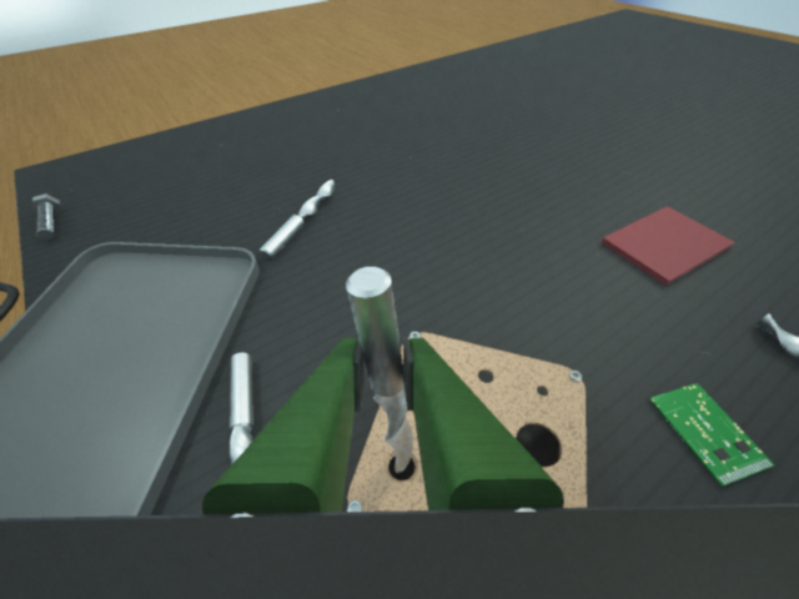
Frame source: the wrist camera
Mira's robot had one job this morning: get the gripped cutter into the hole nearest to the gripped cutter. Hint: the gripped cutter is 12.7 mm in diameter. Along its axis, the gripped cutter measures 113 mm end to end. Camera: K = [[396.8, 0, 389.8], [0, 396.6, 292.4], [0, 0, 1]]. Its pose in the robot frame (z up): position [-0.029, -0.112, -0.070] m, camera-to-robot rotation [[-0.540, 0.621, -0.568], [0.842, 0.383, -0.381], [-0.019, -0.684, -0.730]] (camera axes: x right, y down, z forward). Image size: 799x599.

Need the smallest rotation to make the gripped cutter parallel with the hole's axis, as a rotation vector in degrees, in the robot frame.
[-7, 1, 0]
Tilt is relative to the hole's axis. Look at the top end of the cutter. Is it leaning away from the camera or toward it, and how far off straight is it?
Away from the camera, 4 degrees
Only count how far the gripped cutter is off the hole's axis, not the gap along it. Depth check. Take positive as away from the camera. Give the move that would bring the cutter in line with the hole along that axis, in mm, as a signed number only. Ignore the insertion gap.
-1
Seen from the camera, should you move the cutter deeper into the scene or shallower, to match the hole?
Shallower
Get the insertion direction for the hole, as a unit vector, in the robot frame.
[0.00, 0.00, -1.00]
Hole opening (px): (401, 466)
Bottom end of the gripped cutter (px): (402, 460)
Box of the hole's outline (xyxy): [388, 452, 415, 480]
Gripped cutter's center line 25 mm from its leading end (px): (397, 434)
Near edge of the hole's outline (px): (401, 480)
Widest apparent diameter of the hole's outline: 28 px
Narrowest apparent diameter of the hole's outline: 27 px
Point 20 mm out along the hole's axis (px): (401, 449)
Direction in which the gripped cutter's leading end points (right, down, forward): [0.11, 0.73, 0.67]
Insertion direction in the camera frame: [0.02, 0.68, 0.73]
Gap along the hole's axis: 3 mm
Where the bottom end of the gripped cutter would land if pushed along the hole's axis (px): (402, 462)
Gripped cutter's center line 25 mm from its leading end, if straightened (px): (403, 438)
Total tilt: 7 degrees
